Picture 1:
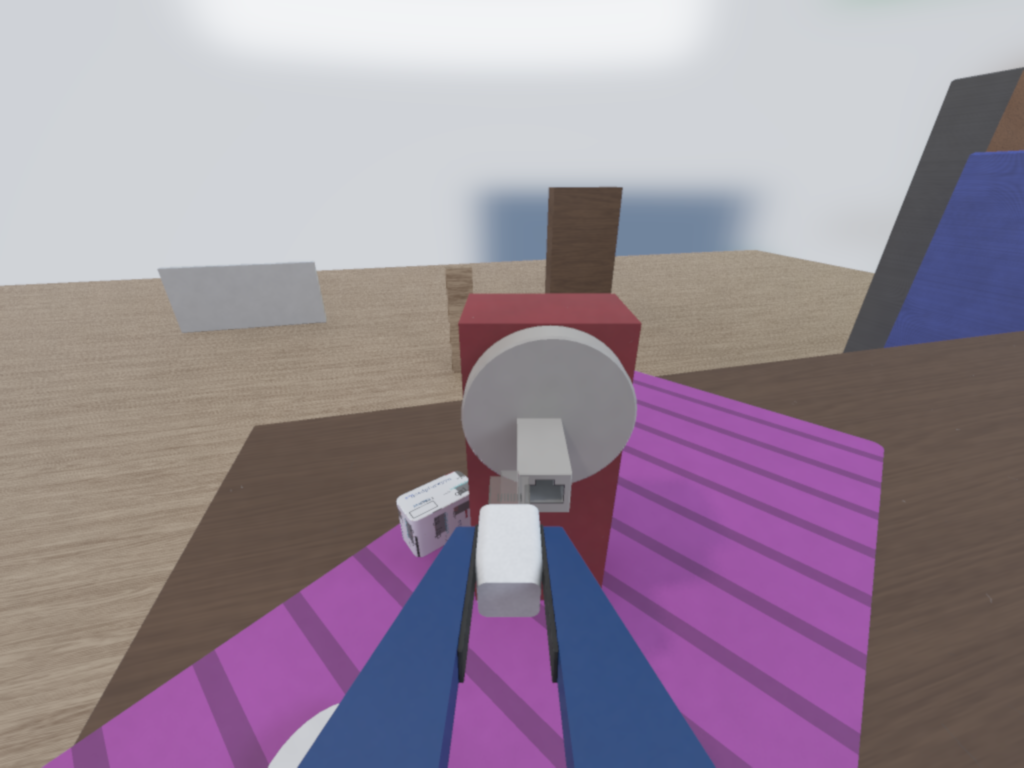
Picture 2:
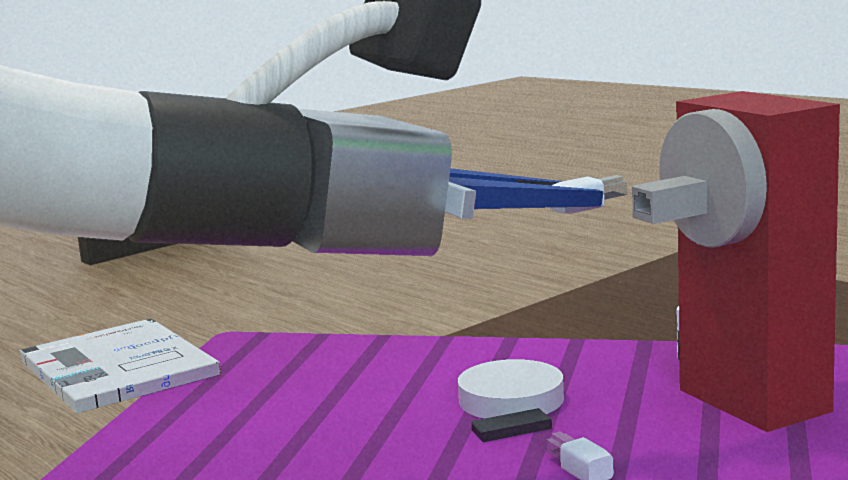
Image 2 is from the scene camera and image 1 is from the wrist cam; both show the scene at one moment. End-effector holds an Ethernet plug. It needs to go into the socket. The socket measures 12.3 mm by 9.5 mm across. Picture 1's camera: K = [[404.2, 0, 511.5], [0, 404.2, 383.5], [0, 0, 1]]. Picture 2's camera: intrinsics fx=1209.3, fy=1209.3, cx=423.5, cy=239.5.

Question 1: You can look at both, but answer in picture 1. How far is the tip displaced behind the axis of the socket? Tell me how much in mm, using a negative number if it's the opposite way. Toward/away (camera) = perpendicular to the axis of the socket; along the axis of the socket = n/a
-8.8
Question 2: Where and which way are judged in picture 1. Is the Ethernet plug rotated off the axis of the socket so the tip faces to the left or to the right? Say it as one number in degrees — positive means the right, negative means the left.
0.0
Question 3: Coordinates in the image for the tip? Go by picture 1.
(509, 484)
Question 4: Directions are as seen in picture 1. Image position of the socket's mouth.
(544, 494)
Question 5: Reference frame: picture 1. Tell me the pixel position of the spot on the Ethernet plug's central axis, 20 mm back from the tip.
(509, 536)
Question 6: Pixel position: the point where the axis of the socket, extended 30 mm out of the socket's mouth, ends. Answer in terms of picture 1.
(552, 574)
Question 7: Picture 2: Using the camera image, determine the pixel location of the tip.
(620, 186)
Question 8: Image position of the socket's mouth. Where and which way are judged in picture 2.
(642, 204)
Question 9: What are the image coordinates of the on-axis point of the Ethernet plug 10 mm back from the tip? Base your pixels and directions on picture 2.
(604, 189)
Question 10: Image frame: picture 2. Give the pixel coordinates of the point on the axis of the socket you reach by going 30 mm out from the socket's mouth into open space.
(591, 214)
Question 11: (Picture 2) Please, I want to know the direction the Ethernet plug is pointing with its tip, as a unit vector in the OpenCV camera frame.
[0.89, -0.19, 0.42]
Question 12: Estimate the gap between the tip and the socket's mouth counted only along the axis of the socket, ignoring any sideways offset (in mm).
4.6 mm
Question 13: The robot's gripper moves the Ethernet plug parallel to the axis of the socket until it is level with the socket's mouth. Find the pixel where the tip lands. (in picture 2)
(628, 185)
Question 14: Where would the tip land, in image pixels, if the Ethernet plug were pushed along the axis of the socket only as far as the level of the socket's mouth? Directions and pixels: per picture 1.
(509, 474)
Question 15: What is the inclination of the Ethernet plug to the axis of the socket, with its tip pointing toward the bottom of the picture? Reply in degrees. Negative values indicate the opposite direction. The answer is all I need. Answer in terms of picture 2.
-1.1
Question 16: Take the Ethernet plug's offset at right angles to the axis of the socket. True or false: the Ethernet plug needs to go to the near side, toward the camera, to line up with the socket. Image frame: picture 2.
True
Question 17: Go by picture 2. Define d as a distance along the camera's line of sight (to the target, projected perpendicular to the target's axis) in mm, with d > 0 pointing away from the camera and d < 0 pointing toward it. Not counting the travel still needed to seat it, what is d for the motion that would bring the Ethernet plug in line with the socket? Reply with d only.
-8.6
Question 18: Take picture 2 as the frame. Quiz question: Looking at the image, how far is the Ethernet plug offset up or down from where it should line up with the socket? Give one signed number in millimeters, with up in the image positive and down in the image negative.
+11.0 mm
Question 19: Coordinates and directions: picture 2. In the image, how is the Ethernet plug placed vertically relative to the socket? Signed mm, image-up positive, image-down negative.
+11.0 mm
